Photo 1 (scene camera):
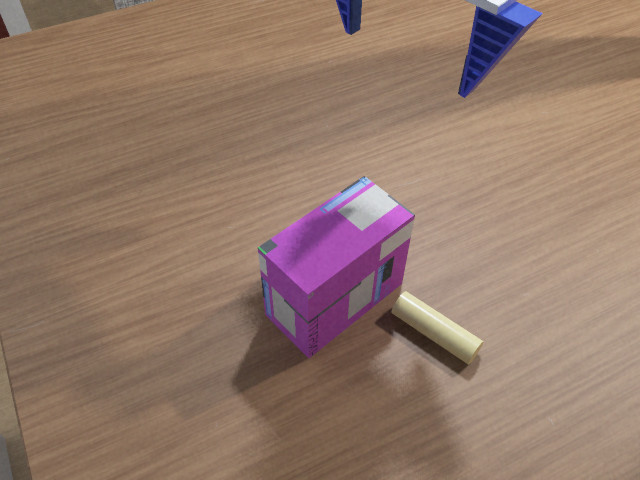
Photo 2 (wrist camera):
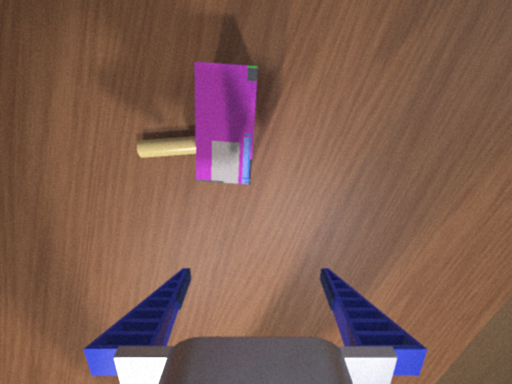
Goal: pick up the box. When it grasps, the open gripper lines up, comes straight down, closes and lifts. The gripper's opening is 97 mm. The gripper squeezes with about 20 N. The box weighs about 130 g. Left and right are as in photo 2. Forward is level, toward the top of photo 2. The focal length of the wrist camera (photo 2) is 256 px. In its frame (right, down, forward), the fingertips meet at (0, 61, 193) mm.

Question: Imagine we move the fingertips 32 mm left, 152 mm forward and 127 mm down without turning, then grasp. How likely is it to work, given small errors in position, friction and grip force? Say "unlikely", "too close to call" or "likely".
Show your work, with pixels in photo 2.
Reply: Open fingertips: (176, 68) and (272, 68)
Their height above the table: 43 mm
Way in: clear.
The fingers overlap it by 46 mm from their tips.
Width at the pads: 53 mm
Once gripped, the pads press on it head-on.
Weight: about 130 g
Center of mass: (229, 123), 52 mm horizontally from the middle of where it's gripped
The pads can hold that.
Answer: likely
